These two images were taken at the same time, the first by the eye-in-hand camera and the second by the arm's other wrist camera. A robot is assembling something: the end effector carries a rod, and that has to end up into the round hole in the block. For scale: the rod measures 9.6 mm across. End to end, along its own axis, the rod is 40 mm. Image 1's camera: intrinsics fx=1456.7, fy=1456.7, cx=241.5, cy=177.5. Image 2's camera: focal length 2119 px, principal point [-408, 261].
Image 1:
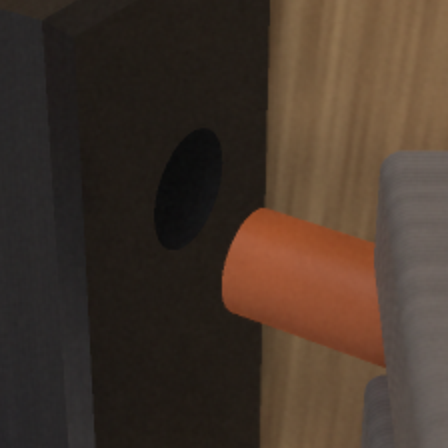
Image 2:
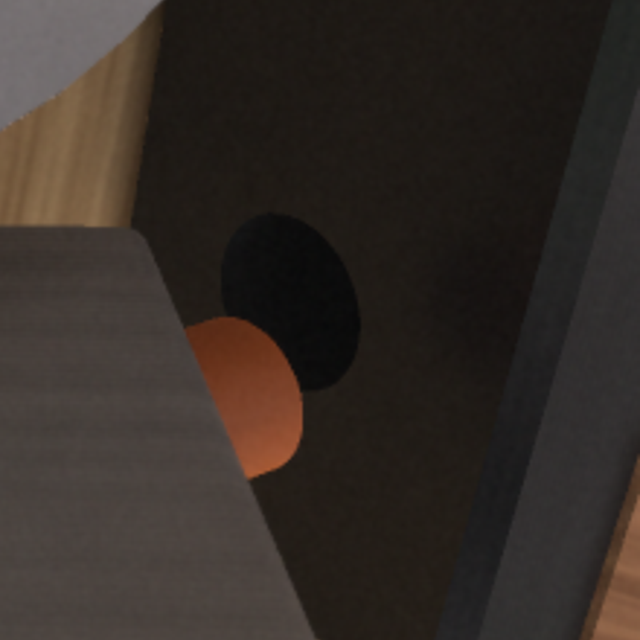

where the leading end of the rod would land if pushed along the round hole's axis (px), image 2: [369, 348]
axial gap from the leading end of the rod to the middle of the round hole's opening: 10.6 mm
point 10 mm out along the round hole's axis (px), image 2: [170, 342]
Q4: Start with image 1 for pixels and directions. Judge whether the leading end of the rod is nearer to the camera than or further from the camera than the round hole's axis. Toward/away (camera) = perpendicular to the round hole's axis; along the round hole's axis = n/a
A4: nearer
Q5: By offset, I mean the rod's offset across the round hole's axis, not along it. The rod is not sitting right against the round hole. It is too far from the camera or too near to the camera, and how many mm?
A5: Too near to the camera, by 5.2 mm.
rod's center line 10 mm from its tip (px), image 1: [352, 295]
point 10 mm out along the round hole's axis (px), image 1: [282, 219]
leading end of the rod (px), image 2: [242, 394]
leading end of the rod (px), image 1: [250, 260]
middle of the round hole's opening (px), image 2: [287, 302]
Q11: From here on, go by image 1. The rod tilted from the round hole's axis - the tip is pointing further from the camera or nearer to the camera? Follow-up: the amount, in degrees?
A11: 0 deg
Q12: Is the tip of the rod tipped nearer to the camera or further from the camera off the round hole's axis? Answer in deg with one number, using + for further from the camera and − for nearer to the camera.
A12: 0
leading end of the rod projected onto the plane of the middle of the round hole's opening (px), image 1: [149, 226]
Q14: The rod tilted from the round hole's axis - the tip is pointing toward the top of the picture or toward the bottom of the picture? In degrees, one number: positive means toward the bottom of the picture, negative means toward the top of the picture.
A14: 0
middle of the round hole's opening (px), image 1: [189, 189]
